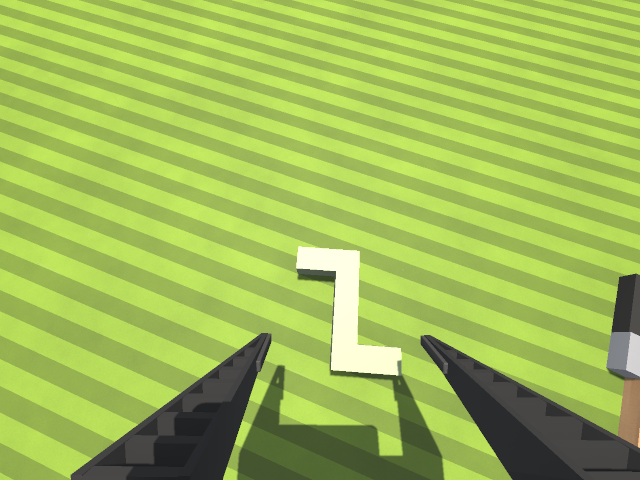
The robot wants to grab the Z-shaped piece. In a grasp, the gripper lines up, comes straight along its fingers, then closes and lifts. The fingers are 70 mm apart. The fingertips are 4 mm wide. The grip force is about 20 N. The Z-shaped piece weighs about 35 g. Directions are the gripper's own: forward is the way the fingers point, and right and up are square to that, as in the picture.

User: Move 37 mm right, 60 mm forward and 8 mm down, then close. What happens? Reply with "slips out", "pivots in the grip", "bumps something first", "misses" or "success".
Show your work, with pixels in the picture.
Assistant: Open fingertips: (339, 310) and (441, 312)
Their height above the table: 10 mm
Way in: a finger hits the Z-shaped piece at (335, 318).
Answer: bumps something first
